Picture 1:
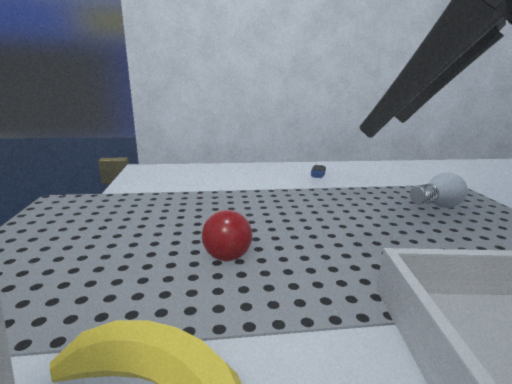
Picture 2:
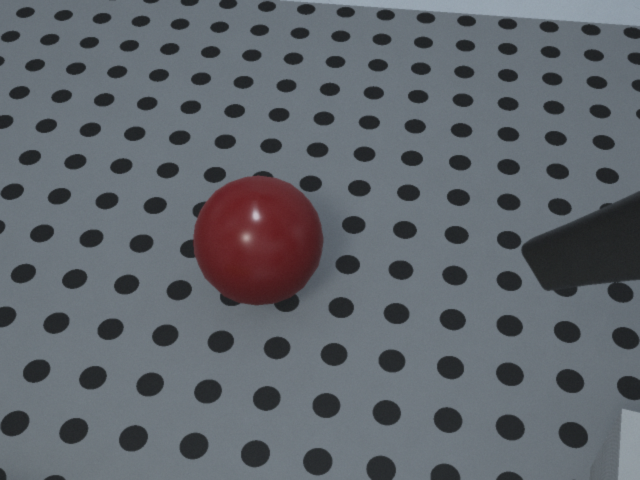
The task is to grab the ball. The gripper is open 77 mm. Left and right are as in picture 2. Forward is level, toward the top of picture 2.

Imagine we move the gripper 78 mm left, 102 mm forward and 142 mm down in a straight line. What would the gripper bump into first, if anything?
The ball
